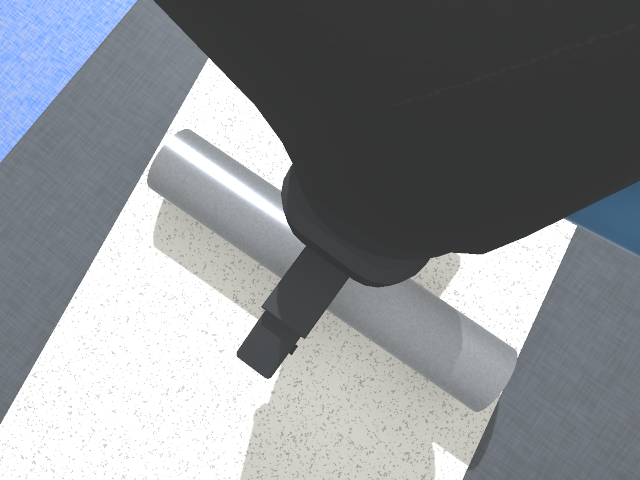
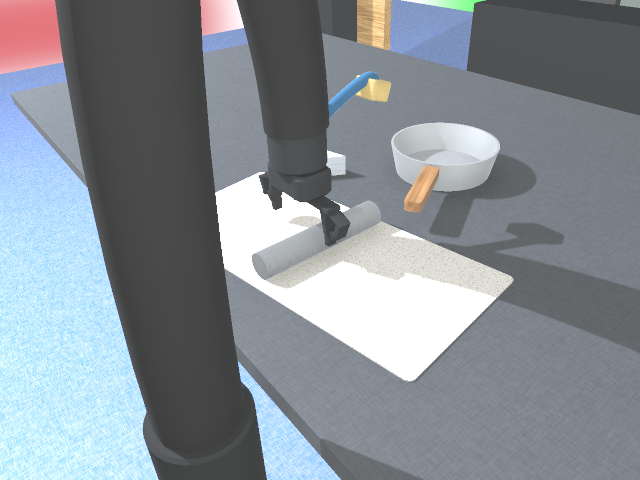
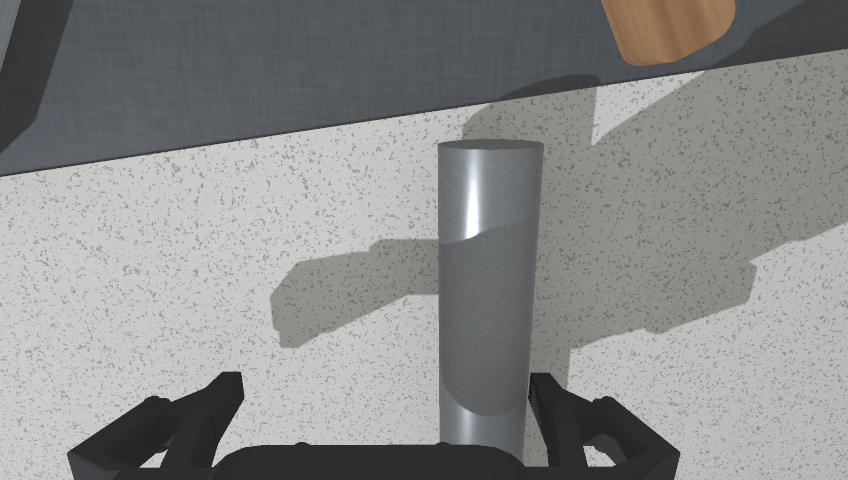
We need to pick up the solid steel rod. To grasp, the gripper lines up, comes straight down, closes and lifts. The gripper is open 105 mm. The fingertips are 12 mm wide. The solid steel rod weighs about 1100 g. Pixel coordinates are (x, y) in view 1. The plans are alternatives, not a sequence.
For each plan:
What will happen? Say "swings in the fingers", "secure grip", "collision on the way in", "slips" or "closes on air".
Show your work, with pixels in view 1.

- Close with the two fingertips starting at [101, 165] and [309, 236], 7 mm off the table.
Way in: a finger hits the solid steel rod at [305, 241].
Answer: collision on the way in

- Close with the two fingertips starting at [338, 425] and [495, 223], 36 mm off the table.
Way in: clear.
Between the pads: nothing. They close 3 mm short of it.
Answer: closes on air
